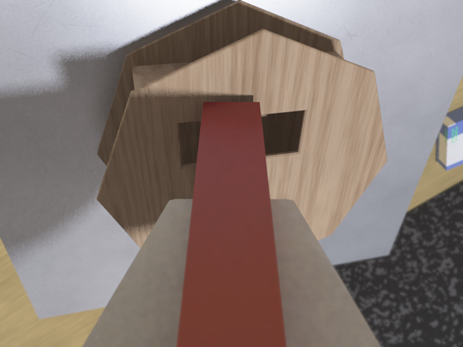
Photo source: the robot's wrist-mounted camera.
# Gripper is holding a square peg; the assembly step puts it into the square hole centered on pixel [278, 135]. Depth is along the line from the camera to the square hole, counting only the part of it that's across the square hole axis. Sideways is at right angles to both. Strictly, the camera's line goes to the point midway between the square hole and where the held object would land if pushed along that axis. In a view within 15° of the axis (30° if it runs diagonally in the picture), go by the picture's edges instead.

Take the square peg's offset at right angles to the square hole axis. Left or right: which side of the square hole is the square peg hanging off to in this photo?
left
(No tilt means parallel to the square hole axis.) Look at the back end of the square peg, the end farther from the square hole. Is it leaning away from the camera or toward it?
Toward it
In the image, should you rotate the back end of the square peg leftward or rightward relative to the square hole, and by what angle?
Rightward, 12°
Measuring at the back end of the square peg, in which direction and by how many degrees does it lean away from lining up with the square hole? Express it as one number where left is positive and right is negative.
+12°
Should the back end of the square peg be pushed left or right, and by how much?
Right, 12°
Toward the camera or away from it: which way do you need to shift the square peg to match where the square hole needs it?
Away
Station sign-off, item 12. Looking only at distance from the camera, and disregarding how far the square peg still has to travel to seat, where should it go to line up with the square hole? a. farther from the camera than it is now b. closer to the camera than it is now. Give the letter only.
a
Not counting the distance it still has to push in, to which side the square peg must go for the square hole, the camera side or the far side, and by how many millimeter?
To the far side, 16.1 mm.
